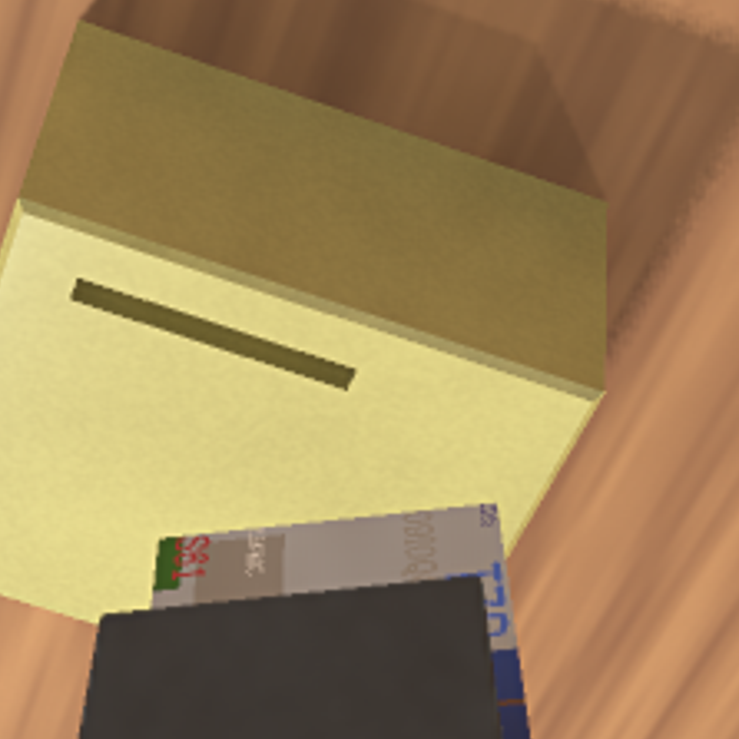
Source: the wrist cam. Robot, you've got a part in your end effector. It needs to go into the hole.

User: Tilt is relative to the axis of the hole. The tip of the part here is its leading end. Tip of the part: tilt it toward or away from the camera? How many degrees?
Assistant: Toward, 15°
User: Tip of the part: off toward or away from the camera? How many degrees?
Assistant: Away, 15°
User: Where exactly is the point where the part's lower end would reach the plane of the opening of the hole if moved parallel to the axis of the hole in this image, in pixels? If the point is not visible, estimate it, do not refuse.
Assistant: (365, 273)
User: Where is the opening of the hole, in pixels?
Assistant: (214, 334)
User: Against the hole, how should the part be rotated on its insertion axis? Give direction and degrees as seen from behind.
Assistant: Clockwise 27°
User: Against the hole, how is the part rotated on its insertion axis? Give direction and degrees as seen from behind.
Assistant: Anticlockwise 27°
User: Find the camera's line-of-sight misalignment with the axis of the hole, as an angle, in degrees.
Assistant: 41 degrees
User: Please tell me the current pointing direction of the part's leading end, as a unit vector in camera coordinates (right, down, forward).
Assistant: [0.00, -0.42, 0.91]
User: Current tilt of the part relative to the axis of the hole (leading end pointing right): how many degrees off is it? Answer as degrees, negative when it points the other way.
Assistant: -4
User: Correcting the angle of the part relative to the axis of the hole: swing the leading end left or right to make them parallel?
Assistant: Right
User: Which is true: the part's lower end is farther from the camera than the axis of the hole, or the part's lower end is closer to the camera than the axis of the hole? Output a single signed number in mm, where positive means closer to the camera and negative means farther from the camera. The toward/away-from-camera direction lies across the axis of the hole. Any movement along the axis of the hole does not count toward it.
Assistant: 9.3
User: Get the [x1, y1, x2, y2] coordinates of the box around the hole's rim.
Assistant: [69, 277, 357, 390]
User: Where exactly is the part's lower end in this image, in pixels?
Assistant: (328, 531)
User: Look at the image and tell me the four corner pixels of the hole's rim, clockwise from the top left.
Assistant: (77, 277), (357, 369), (347, 390), (69, 299)
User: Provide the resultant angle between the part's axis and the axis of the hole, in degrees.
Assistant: 15 degrees
